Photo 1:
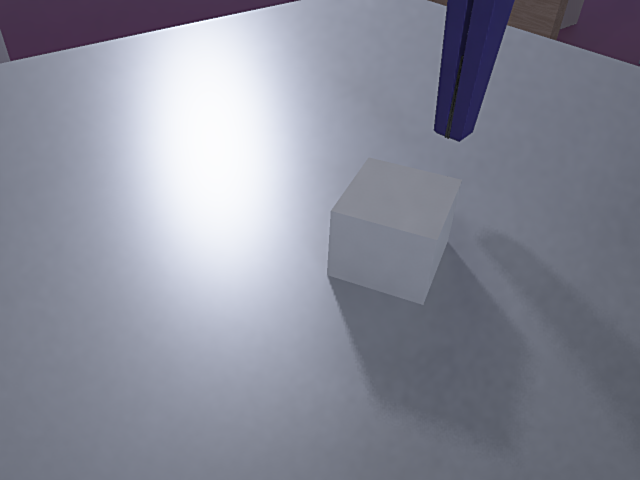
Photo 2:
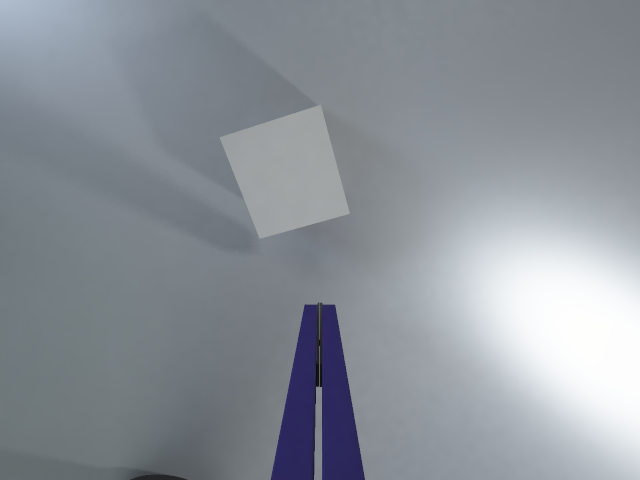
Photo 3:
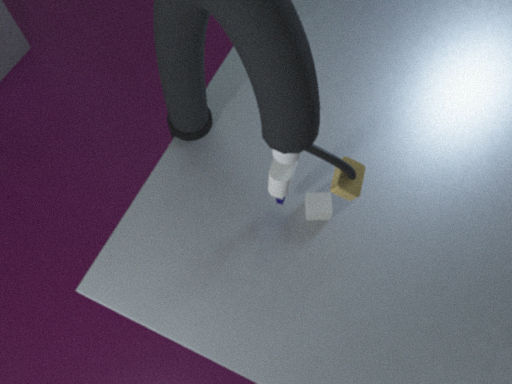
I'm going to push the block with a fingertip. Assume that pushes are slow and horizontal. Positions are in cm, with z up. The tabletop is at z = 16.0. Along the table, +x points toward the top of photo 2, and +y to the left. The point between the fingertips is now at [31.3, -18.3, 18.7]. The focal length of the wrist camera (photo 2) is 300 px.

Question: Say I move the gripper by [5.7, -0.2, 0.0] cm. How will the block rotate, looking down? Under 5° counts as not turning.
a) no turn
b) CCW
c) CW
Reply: b
